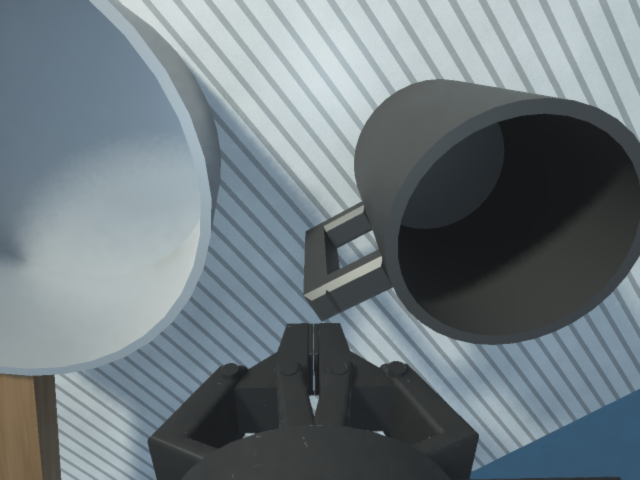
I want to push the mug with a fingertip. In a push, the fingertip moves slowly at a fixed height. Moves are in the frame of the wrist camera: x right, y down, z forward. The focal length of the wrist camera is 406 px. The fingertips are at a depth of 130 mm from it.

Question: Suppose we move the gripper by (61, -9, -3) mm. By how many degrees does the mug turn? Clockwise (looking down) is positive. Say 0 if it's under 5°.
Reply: -28
